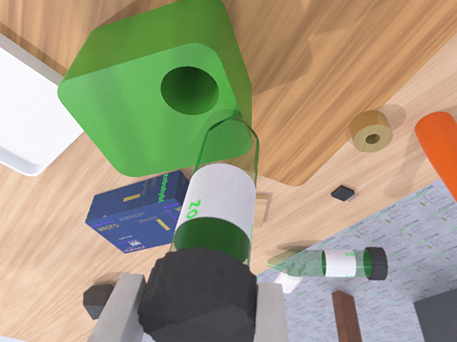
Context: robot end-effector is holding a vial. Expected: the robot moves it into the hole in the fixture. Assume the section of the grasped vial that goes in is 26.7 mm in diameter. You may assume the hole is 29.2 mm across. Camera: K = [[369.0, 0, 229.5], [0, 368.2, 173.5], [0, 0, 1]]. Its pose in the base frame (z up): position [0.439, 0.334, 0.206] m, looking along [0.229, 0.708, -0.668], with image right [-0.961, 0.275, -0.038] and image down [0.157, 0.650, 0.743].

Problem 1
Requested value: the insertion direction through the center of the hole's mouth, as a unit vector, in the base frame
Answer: [0.00, 0.00, -1.00]
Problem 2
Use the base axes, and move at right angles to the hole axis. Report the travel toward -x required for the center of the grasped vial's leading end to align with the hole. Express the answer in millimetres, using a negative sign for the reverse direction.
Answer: -18
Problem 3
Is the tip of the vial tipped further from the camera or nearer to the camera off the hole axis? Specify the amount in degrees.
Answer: Further, 10 degrees
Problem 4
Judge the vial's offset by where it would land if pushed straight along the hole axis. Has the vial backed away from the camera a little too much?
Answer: Yes
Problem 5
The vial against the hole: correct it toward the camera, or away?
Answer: toward the camera
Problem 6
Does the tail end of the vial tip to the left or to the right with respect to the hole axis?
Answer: Left
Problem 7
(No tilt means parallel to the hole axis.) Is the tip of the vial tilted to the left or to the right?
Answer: The tip is tilted to the right.
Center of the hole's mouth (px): (189, 92)
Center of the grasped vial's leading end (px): (236, 119)
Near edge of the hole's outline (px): (191, 66)
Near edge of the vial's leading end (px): (237, 114)
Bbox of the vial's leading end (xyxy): [229, 114, 242, 125]
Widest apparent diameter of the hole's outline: 59 px
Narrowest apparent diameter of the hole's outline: 48 px
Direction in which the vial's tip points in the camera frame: [0.11, -0.61, 0.79]
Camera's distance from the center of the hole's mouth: 18.9 cm
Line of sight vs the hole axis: 36 degrees
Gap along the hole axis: 2 mm
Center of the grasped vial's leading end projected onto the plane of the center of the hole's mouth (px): (236, 117)
